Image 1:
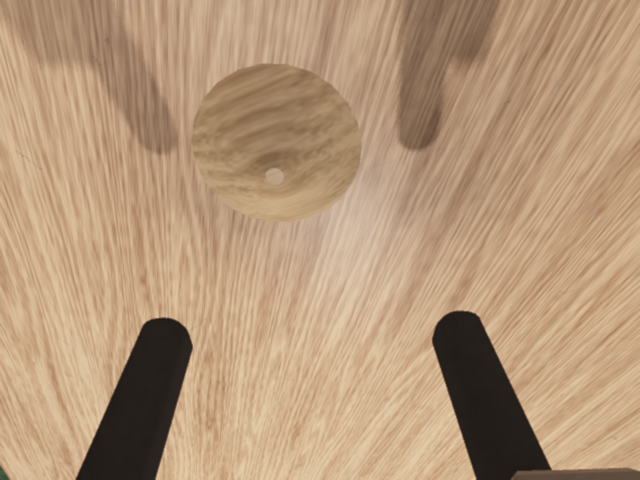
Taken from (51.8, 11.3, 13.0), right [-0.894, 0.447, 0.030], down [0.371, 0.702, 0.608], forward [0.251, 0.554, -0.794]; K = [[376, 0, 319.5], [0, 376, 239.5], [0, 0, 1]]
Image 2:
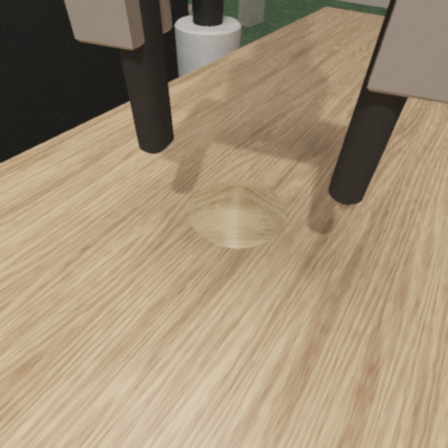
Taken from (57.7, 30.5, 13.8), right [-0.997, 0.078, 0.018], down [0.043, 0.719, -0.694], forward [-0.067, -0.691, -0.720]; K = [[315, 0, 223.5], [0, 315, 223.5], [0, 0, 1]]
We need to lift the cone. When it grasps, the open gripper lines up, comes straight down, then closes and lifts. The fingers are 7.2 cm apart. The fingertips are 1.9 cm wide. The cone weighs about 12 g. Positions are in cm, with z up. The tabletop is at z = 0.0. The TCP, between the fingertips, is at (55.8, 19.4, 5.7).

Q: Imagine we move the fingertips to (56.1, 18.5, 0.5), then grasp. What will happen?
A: It slips out as the fingers close.

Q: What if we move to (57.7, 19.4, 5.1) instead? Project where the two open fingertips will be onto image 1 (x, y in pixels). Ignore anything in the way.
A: (149, 336) and (371, 331)

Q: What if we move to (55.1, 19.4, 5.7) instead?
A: (213, 325) and (457, 319)
